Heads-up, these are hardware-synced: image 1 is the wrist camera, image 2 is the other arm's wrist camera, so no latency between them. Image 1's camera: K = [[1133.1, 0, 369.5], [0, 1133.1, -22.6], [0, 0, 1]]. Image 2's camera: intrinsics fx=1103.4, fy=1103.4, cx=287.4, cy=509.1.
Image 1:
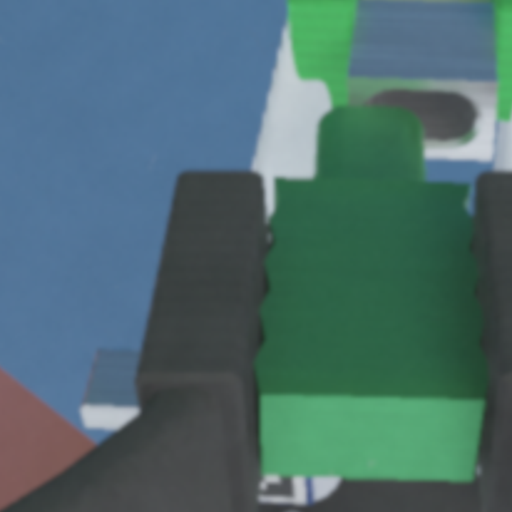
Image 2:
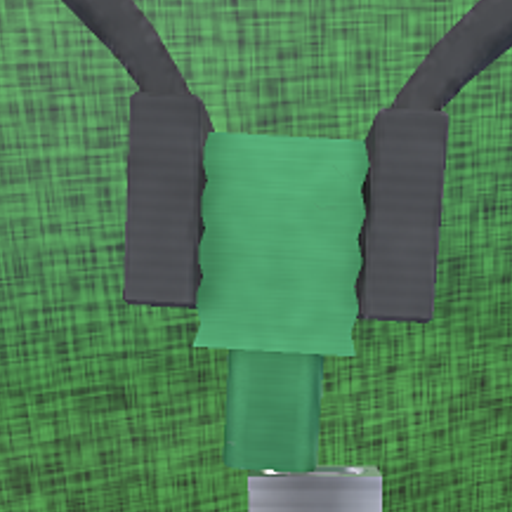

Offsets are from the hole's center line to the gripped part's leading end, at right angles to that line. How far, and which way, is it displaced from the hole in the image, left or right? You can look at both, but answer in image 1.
5.2 mm left

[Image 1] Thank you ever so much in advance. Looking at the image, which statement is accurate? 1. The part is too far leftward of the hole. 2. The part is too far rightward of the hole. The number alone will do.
1

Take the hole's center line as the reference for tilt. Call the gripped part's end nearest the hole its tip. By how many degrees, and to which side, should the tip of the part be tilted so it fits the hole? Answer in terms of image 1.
4° to the right

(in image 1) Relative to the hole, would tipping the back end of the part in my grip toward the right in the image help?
No

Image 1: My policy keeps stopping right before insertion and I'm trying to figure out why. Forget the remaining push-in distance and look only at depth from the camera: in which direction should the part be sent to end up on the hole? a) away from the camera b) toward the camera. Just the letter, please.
b

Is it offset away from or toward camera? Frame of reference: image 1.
Away

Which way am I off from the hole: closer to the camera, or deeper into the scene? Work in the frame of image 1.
Deeper into the scene.
